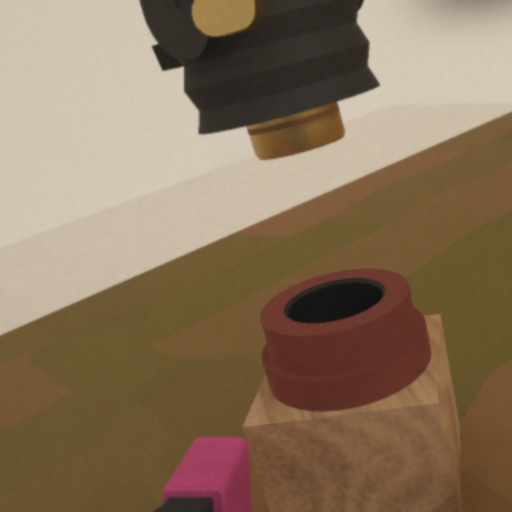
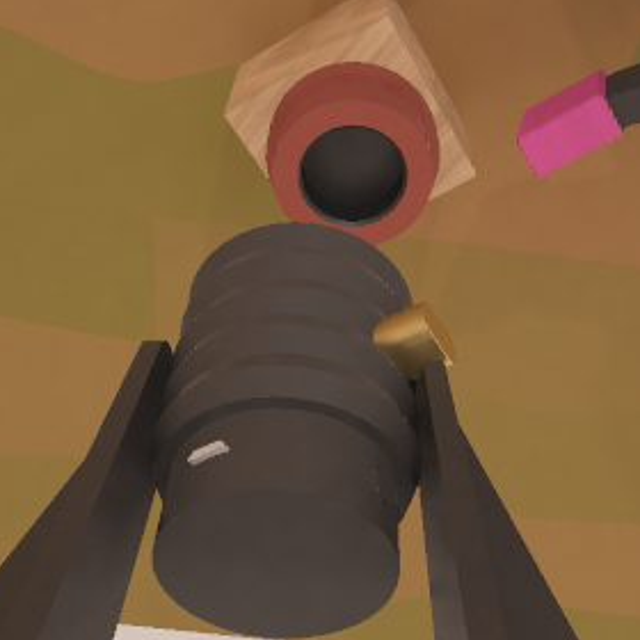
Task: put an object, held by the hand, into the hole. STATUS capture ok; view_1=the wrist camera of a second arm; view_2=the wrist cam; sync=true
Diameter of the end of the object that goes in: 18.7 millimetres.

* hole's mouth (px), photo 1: x=334, y=299
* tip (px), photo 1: x=301, y=147
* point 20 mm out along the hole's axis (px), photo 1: x=312, y=206
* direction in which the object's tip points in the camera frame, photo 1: [0.24, 0.90, 0.36]
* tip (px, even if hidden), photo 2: x=303, y=288
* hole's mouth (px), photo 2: x=352, y=177
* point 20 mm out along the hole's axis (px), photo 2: x=352, y=225
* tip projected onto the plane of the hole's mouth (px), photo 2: x=310, y=210
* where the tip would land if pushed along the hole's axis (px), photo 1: x=333, y=279
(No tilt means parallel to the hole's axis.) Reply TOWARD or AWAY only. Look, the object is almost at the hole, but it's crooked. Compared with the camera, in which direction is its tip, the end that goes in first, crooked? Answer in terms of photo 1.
TOWARD
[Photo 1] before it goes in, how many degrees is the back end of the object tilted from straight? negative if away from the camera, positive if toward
-4°
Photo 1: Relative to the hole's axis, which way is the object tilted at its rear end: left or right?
left
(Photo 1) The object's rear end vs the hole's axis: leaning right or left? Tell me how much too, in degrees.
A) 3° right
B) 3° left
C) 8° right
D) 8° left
B
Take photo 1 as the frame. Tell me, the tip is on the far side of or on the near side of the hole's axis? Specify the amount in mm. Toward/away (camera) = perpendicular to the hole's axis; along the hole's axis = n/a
11.0 mm to the far side
